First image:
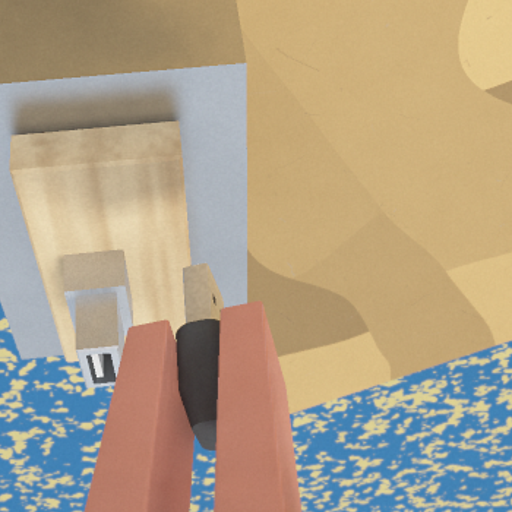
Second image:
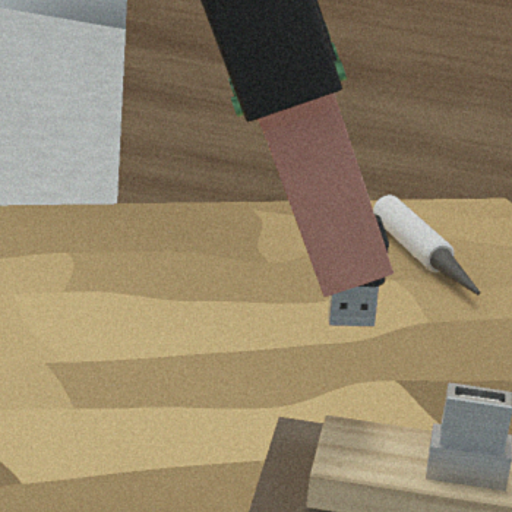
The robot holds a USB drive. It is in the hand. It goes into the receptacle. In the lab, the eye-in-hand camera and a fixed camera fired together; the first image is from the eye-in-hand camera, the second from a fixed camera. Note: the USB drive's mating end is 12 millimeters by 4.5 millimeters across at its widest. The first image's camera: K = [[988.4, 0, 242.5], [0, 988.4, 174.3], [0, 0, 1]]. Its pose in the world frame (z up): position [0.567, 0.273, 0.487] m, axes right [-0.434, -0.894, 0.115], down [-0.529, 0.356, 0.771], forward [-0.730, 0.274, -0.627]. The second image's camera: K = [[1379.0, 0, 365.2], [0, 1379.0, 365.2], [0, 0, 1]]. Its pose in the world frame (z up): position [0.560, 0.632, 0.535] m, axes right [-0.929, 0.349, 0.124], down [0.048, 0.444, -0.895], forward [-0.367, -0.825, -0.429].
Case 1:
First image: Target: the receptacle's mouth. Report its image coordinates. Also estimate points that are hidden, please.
(101, 368)
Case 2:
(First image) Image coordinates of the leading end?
(203, 283)
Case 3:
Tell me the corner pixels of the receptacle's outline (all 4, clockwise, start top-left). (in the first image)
(85, 355), (110, 352), (117, 381), (93, 384)
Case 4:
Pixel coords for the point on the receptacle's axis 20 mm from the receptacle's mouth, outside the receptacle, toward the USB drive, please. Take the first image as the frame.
(104, 462)
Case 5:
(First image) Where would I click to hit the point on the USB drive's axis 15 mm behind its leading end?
(208, 357)
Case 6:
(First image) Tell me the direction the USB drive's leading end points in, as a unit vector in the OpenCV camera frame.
[-0.09, -0.75, 0.65]
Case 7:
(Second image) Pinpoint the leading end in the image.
(351, 323)
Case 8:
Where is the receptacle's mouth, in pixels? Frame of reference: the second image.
(480, 394)
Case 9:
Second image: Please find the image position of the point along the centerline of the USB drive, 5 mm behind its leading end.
(352, 305)
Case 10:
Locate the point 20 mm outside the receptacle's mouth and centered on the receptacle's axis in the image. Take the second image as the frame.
(493, 319)
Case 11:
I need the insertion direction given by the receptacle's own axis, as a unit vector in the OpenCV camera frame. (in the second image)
[-0.12, 0.89, 0.43]
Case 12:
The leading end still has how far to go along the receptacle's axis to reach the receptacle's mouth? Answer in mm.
4.1 mm
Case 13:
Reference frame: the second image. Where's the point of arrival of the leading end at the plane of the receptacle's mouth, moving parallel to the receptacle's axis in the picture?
(349, 337)
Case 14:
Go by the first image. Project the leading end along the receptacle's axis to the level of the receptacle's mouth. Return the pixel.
(201, 263)
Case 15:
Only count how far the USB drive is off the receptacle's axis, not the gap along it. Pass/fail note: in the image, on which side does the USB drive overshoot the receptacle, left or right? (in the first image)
Right
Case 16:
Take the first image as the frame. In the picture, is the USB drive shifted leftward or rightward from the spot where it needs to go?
It's shifted rightward.
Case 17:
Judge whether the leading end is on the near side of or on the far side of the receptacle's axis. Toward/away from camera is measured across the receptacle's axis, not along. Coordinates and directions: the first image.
Near side
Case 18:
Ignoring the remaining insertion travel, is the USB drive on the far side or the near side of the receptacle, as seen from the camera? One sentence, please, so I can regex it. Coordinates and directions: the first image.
It is on the near side.
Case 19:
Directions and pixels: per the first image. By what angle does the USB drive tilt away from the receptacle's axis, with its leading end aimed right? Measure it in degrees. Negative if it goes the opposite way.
1
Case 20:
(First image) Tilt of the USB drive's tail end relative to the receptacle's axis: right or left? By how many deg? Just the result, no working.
1° left
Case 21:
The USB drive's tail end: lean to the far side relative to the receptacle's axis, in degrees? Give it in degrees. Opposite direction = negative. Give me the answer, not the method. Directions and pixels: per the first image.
-2
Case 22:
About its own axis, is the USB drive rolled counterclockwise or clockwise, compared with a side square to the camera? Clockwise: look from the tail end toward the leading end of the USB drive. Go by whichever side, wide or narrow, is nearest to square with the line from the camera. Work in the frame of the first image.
Counterclockwise
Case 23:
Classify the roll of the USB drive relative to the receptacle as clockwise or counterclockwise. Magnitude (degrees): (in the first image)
12° counterclockwise
